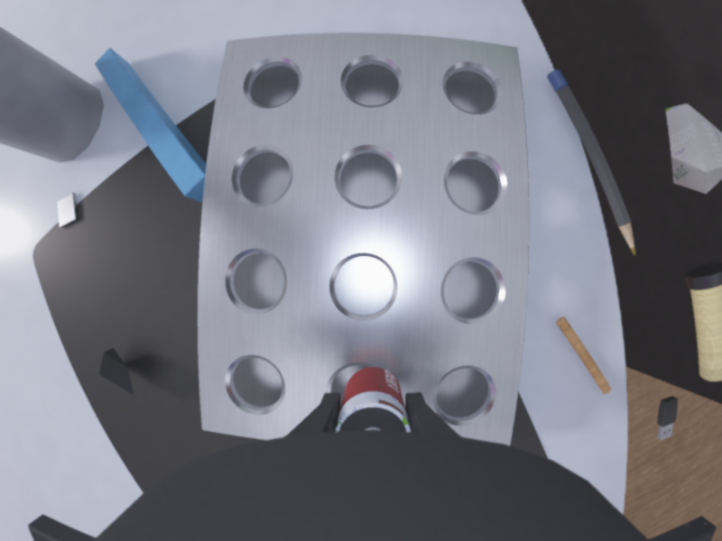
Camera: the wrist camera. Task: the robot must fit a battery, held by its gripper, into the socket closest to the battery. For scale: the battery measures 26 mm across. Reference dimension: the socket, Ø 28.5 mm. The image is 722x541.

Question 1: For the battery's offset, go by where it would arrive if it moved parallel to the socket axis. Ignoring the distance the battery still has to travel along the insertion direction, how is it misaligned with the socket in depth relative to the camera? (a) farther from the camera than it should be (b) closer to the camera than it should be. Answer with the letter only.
b

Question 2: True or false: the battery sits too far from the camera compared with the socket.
False

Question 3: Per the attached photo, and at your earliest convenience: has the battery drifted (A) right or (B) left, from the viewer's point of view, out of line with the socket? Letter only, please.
A

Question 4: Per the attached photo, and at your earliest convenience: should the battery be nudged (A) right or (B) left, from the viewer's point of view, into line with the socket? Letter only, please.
B

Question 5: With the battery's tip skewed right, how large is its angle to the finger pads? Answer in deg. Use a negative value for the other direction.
0
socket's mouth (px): [358, 394]
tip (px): [373, 393]
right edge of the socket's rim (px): [387, 396]
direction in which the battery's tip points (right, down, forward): [0.03, 0.01, 1.00]
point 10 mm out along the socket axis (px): [357, 401]
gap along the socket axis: 8.2 mm
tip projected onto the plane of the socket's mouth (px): [373, 387]
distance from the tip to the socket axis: 7.7 mm
